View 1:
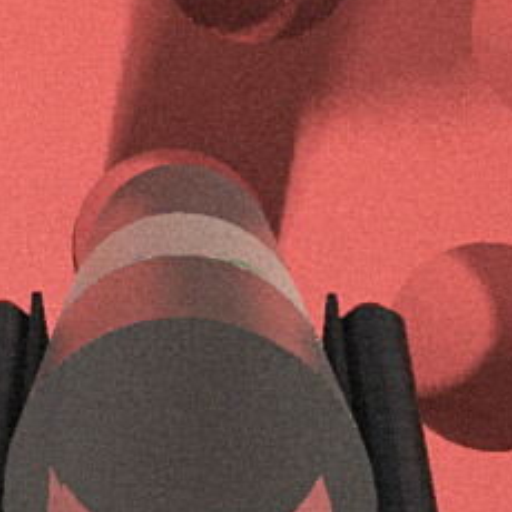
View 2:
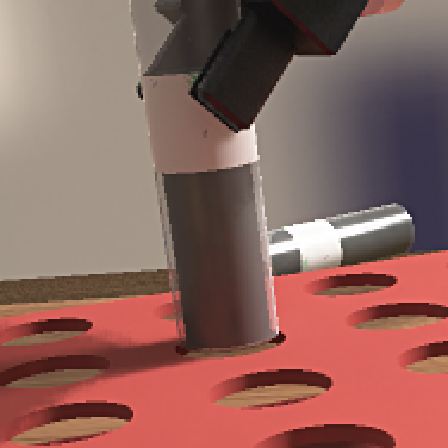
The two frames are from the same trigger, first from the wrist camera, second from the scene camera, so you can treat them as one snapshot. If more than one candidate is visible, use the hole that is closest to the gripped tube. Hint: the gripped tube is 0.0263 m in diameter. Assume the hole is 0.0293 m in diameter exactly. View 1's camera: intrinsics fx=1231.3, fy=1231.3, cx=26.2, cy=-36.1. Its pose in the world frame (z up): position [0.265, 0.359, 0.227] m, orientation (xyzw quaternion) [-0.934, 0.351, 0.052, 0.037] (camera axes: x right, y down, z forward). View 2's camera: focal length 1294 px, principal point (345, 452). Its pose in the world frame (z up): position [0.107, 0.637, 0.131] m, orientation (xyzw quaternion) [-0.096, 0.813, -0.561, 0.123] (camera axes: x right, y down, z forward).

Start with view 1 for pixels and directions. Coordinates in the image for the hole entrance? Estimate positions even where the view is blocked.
(172, 250)

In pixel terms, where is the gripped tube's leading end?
(181, 253)

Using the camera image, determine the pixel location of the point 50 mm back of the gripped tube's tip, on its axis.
(183, 346)

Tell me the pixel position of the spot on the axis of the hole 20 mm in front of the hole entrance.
(171, 280)

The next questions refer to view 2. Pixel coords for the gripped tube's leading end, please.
(229, 340)

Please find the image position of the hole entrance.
(230, 342)

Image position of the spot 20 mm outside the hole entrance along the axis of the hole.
(221, 267)

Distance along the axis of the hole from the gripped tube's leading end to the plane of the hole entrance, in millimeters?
0 mm

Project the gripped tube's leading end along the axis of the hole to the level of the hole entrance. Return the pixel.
(229, 341)

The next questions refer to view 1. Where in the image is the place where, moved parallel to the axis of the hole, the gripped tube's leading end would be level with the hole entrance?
(181, 253)

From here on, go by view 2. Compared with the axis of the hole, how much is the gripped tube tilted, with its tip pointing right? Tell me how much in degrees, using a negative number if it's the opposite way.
+0.4

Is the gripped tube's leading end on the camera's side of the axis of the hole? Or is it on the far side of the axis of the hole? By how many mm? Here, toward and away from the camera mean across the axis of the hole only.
far side, 1 mm

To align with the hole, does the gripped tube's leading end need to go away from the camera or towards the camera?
towards

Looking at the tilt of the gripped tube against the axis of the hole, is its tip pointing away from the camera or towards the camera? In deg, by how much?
0.0 degrees
